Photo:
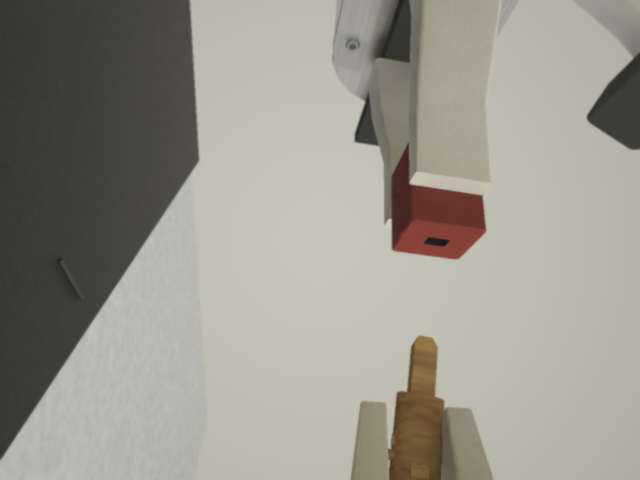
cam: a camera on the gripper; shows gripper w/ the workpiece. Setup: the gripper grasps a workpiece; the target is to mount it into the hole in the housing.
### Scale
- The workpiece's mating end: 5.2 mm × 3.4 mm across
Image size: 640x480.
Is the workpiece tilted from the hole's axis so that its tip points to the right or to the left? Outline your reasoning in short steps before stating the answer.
Tip at [424, 337]
20 mm back along its center line: [417, 433]
If it were straight, that would be at [427, 434]
The difference has a component of 9.7 px to the left
At about 5.08 px/mm, that's 9.7 / 5.08 = 1.9 mm
Its rear end leans asin(1.9 / 20) = 5° that way, so its tip points to the right
Final answer: right
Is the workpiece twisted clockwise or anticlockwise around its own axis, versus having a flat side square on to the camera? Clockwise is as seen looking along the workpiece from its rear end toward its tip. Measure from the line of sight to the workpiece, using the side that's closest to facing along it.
clockwise
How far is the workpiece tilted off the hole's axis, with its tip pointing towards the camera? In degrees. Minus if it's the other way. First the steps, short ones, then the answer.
Tip at [424, 337]
20 mm back along its center line: [417, 433]
If it were straight, that would be at [427, 434]
The difference has a component of 0.6 px nearer to the camera
At about 0.56 px/mm, that's 0.6 / 0.56 = 1.1 mm
Its rear end leans asin(1.1 / 20) = 3° that way, so its tip points further from the camera
Final answer: -3
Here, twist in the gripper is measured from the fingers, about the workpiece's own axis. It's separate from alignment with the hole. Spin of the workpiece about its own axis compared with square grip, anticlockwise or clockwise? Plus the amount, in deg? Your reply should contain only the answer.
clockwise, 9°
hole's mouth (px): [436, 242]
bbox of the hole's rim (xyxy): [422, 236, 450, 246]
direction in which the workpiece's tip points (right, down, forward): [0.18, -0.86, 0.48]
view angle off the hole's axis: 63°
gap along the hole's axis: 23.9 mm
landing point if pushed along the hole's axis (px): [422, 242]
